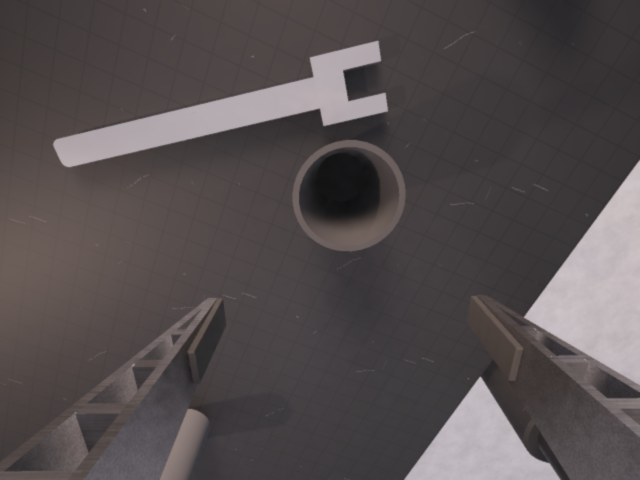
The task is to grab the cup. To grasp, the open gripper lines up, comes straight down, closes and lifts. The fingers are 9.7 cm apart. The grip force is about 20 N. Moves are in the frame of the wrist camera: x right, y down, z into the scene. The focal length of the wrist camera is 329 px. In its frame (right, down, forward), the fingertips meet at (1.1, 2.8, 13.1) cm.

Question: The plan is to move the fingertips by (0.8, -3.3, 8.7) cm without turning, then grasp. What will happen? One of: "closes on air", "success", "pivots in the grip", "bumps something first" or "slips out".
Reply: slips out

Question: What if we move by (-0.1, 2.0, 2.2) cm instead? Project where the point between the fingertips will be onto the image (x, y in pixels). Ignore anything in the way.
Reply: (340, 342)

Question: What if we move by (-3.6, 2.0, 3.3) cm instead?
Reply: (269, 336)
